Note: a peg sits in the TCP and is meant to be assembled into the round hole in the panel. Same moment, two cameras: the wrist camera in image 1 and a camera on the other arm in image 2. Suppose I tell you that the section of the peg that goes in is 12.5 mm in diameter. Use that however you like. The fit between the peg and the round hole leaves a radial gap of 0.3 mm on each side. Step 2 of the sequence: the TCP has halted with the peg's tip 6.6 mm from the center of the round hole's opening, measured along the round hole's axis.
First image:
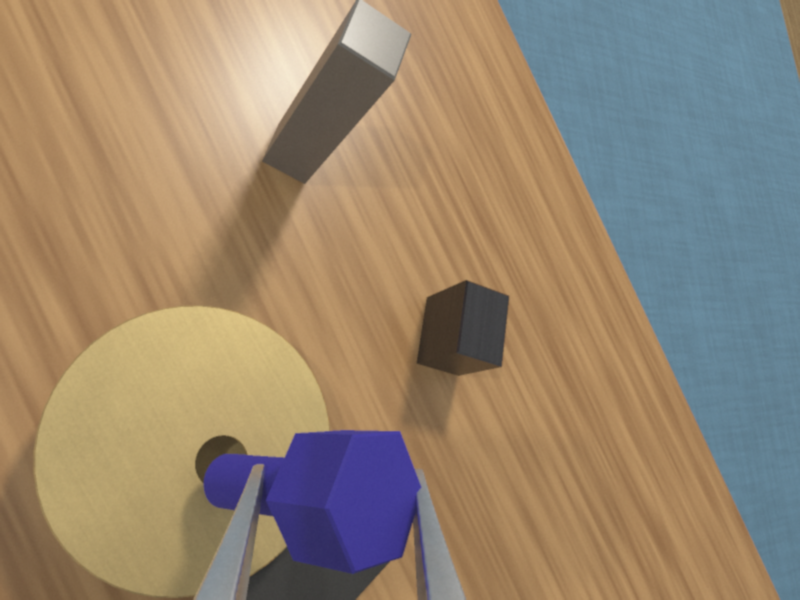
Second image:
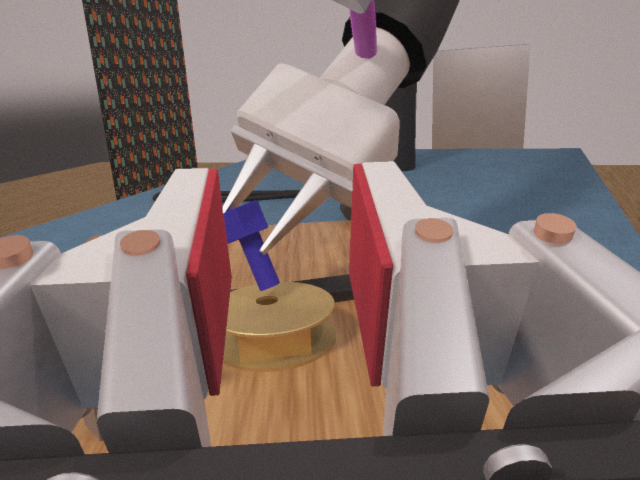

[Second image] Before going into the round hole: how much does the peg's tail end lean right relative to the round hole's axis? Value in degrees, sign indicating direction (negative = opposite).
-17

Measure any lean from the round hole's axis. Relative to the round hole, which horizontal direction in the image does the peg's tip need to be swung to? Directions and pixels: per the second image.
Left

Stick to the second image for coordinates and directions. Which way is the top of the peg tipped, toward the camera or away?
away

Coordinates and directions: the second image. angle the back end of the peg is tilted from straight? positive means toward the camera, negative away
-15°

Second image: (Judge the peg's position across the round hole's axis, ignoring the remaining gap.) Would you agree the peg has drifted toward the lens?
No

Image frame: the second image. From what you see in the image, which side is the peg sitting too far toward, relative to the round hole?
The right
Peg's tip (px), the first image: [226, 480]
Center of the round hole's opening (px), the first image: [222, 461]
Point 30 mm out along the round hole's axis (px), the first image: [253, 463]
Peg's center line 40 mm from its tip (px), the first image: [348, 494]
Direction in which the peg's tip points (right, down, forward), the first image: [-0.77, 0.12, 0.62]
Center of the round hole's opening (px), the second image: [267, 300]
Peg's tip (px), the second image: [270, 286]
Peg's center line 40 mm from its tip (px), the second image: [243, 221]
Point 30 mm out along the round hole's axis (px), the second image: [262, 250]
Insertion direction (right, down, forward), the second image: [0.05, 0.95, 0.30]
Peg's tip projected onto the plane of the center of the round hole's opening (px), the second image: [270, 297]
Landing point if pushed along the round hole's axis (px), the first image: [220, 479]

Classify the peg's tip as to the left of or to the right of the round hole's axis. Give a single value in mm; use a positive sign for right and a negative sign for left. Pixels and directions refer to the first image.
0

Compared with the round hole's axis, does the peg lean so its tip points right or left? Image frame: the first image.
Left

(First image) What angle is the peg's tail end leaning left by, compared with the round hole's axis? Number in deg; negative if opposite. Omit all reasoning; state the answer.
-23
